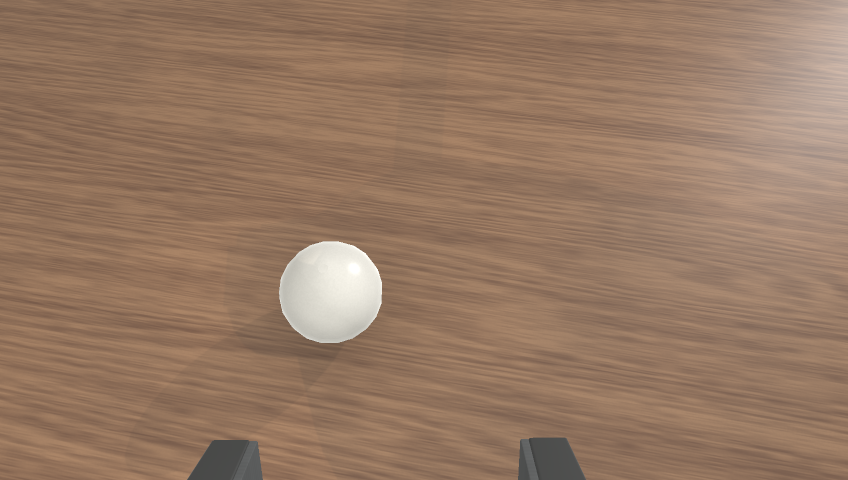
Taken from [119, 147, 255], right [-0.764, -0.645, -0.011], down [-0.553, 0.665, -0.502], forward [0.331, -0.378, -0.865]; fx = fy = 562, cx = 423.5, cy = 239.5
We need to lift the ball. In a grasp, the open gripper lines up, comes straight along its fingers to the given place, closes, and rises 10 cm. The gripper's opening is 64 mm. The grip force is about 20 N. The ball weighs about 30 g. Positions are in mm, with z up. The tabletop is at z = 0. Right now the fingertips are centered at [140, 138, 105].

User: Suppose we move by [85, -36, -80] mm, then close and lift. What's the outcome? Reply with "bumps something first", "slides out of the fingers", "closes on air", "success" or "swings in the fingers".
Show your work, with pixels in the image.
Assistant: Open fingertips: [242, 300] and [385, 298]
Their height above the table: 24 mm
Way in: clear.
The fingers overlap it by 19 mm from their tips.
Width at the pads: 44 mm
Once gripped, the pads press on it about 20° from head-on.
Weight: about 30 g
Center of mass: [331, 291]
The pads can hold that.
Answer: success
